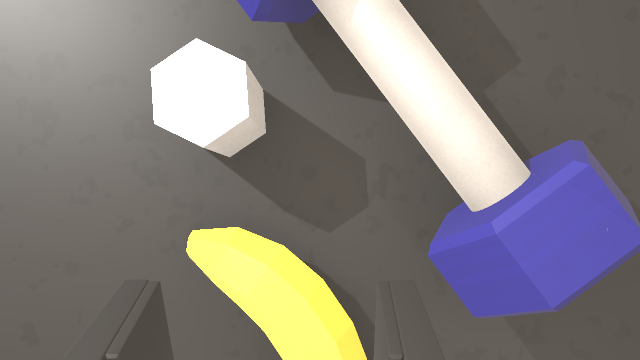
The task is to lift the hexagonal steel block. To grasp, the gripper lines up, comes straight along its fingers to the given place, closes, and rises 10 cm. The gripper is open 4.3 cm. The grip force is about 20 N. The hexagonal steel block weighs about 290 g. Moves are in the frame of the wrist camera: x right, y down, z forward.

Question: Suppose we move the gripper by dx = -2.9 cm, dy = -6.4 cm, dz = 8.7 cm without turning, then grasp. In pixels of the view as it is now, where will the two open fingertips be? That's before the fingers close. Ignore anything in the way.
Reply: (166, 93) and (275, 92)

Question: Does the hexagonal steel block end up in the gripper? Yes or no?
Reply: Yes
